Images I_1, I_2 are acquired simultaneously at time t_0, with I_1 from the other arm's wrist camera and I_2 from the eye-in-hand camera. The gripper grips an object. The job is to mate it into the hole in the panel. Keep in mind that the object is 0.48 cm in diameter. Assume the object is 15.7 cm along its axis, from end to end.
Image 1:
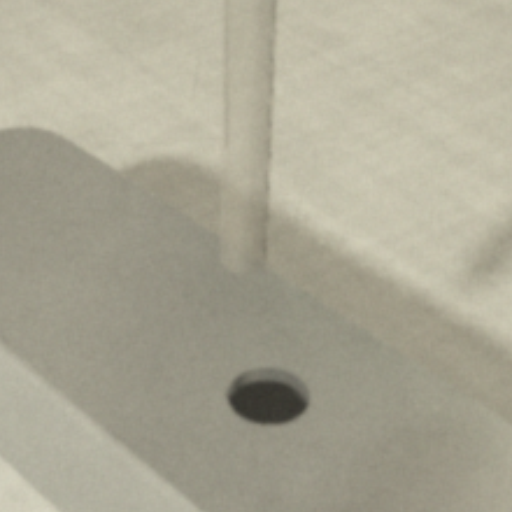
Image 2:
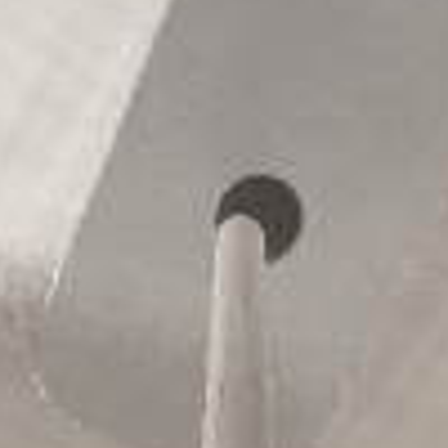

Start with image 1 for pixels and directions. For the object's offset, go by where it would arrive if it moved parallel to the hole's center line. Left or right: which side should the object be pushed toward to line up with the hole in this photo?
right

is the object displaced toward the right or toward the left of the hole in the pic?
toward the left

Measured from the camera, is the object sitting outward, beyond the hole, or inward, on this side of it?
Inward

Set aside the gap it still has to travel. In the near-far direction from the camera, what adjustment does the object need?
Move it farther from the camera.

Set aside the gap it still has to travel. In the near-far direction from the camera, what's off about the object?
It's too near the camera.
